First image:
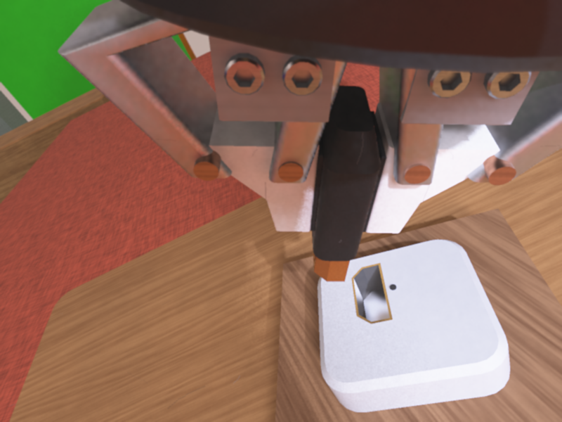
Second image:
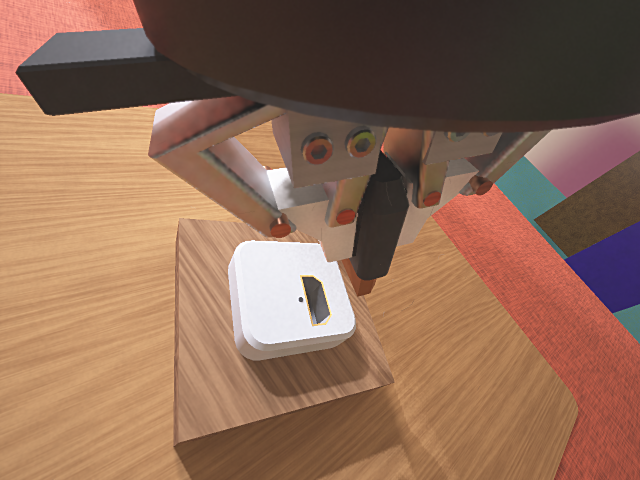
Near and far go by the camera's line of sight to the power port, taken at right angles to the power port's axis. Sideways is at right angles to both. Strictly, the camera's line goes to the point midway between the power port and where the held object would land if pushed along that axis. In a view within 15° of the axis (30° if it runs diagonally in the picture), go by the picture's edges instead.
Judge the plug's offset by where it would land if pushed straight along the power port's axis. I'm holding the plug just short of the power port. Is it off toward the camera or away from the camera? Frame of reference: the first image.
It's off away from the camera.

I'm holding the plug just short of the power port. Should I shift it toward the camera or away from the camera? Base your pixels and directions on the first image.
I should shift it toward the camera.

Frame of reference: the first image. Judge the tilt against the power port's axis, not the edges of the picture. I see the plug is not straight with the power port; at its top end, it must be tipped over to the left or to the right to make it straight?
It must be tipped to the left.

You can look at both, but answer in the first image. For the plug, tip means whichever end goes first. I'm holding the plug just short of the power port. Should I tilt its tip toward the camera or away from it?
Toward the camera.

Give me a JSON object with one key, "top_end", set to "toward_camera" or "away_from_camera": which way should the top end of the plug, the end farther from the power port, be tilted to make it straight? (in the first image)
{"top_end": "away_from_camera"}

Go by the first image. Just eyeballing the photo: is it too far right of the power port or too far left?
It's too far left.
